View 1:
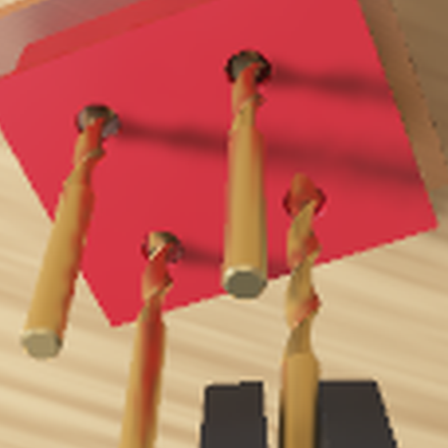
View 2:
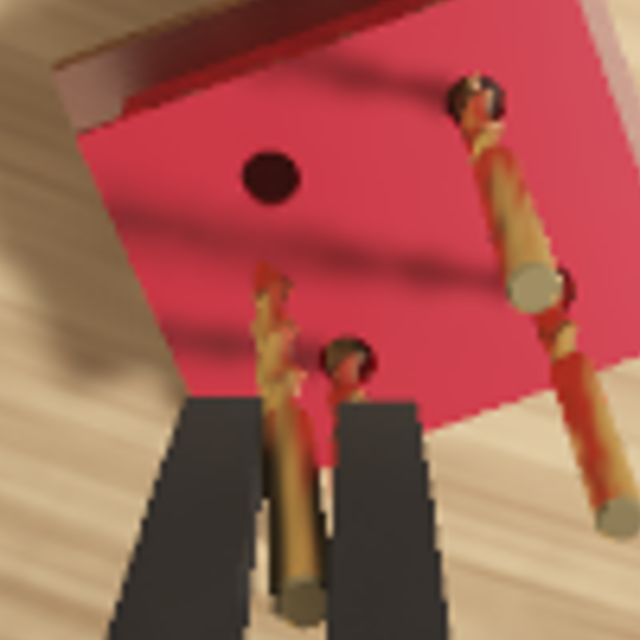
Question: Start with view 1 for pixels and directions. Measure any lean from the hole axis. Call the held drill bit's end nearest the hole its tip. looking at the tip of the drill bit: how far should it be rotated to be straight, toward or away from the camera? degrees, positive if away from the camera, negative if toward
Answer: +2°

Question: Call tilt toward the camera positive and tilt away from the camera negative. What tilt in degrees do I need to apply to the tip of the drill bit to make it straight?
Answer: -2°

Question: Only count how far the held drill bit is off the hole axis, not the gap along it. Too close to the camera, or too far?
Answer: Too close.

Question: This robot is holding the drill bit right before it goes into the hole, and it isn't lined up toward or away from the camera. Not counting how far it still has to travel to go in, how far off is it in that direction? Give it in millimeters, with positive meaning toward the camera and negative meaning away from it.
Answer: +8 mm

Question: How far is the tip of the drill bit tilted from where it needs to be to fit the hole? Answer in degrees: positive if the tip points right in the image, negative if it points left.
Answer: +3°

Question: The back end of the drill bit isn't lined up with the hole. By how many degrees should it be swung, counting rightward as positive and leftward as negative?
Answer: +3°
